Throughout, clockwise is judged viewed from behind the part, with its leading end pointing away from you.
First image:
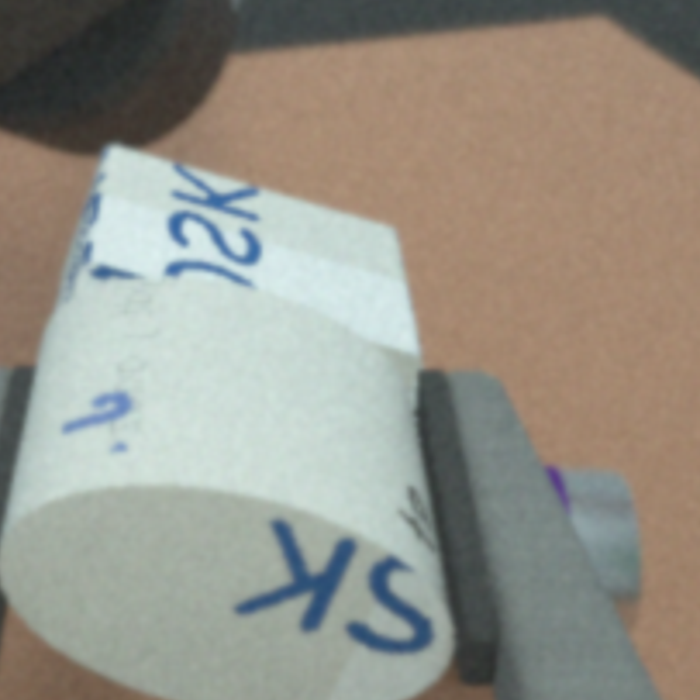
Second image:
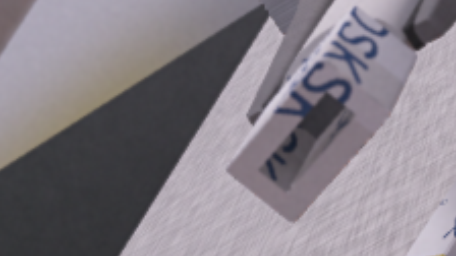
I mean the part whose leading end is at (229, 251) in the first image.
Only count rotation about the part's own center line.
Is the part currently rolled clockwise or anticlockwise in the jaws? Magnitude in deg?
clockwise, 18 degrees
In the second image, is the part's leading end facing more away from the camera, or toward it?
toward
